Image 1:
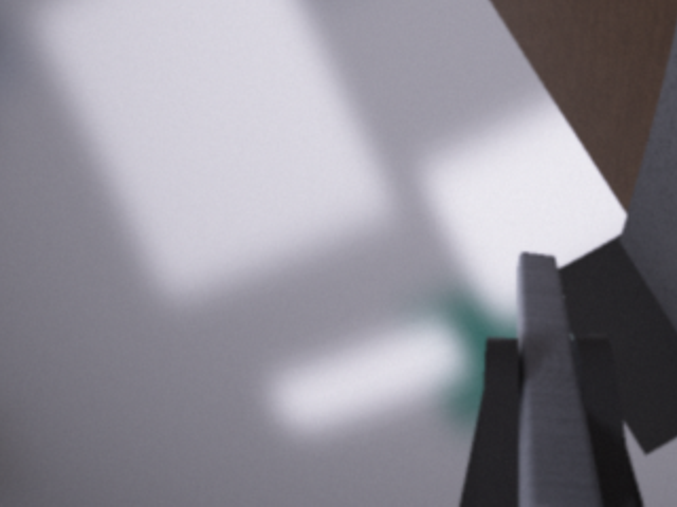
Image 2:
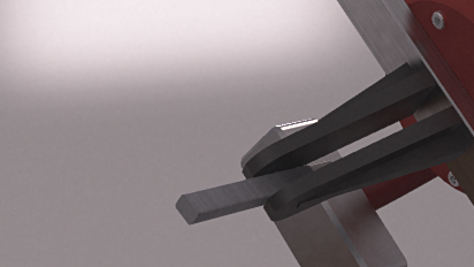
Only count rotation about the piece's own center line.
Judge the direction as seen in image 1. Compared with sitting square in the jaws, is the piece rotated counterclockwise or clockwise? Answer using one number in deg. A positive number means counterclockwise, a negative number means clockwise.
-9
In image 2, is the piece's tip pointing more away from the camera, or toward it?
Toward
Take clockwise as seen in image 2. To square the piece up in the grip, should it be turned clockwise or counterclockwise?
Clockwise
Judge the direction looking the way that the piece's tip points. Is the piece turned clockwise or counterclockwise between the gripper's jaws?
Clockwise
